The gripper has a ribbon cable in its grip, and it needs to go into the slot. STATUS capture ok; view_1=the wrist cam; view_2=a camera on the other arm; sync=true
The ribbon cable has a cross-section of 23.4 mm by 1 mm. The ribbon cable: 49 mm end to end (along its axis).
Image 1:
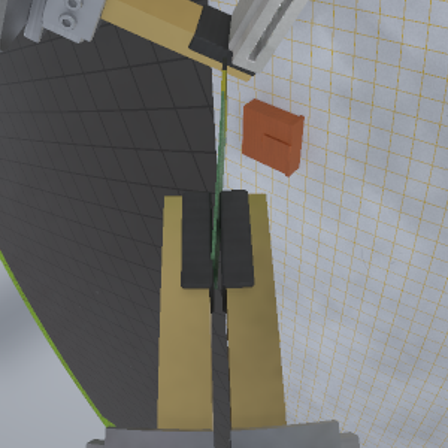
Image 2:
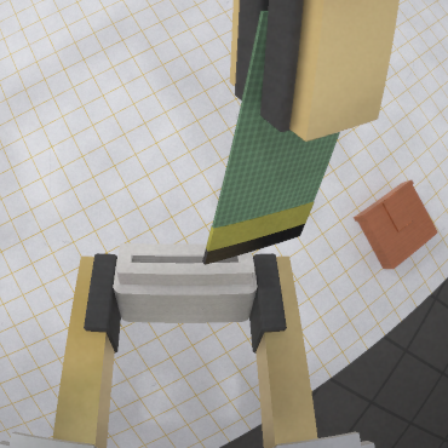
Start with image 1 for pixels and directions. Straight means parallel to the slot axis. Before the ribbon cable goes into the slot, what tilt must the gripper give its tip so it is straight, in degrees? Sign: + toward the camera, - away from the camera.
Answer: -9°
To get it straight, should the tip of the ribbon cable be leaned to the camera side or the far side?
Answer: Lean it 9° to the far side.
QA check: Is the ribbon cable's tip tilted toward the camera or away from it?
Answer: The tip is tilted 9° toward the camera.
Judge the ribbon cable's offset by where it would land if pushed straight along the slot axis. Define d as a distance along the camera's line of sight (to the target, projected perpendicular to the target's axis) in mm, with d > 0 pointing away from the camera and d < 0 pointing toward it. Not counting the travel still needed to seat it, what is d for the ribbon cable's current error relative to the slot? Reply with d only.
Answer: 10.8
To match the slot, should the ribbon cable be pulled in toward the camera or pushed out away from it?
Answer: Pulled in
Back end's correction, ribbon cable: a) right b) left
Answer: b
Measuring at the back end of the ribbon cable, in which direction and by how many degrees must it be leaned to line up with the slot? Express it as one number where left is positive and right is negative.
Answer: +2°
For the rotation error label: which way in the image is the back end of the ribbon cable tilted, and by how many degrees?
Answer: Right, 2°
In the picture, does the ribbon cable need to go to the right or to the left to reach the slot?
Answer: It needs to go to the right.
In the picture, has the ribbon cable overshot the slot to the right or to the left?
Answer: It has overshot to the left.
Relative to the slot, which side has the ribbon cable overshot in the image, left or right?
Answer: Left
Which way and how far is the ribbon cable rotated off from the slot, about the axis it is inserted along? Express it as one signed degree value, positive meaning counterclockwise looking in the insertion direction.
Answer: +24°
